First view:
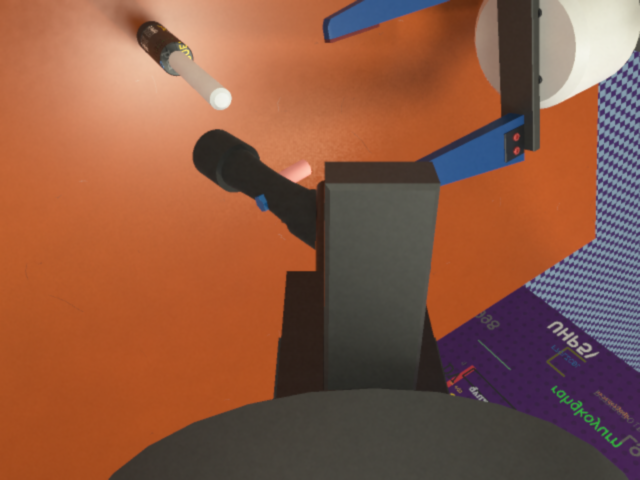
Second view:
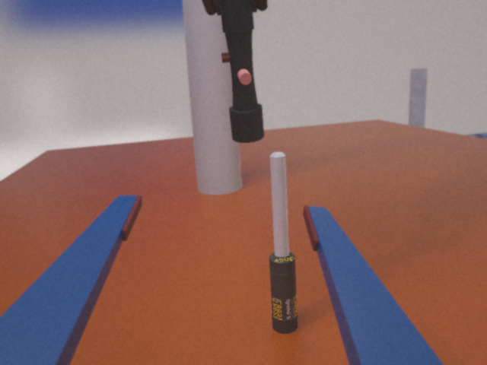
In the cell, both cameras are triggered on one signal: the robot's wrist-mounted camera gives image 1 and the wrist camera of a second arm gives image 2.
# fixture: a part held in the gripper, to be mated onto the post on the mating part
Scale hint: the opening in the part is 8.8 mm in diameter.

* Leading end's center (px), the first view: (214, 152)
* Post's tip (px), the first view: (221, 100)
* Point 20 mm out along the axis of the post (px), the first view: (241, 117)
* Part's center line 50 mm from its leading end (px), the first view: (295, 205)
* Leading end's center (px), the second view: (248, 137)
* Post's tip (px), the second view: (277, 153)
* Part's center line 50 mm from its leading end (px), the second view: (239, 43)
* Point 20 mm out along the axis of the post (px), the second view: (275, 115)
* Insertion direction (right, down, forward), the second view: [0.06, 0.96, 0.26]
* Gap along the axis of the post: 8.2 mm
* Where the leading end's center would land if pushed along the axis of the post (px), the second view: (249, 151)
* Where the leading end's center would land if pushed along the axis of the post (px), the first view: (207, 144)
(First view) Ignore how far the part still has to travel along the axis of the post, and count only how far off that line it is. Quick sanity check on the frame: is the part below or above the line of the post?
Below
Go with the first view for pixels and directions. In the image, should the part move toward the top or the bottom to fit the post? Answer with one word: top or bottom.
top
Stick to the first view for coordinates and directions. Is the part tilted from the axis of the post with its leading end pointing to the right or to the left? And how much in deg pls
Left, 11.5 degrees
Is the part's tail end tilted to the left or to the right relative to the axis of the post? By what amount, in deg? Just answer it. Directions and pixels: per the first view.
Right, 11.5 degrees
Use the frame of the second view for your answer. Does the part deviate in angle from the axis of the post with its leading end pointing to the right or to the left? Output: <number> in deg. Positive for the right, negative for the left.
1.3
